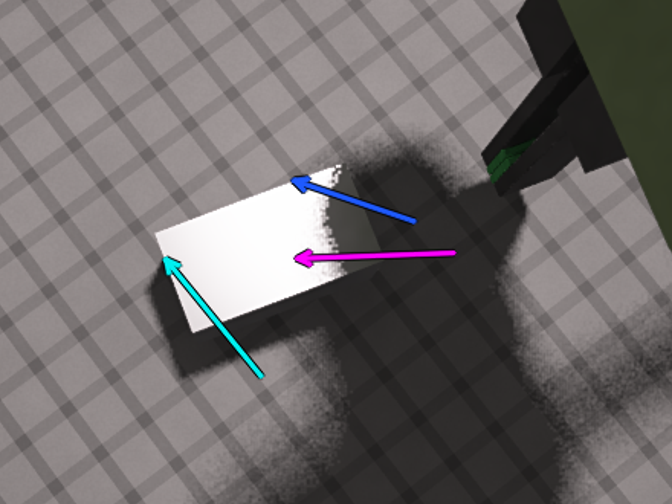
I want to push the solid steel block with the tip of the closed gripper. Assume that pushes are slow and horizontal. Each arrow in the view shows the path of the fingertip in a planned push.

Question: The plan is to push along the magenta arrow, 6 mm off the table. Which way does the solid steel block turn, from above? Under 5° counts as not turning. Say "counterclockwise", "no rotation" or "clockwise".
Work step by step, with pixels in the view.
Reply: The push goes from [453, 252] to [297, 258].
In the view, it goes mostly left.
The center of mass is at [268, 257].
The push's line passes through the center of mass.
Pushing left, through the center of mass, slides it with almost no turn.
Answer: no rotation
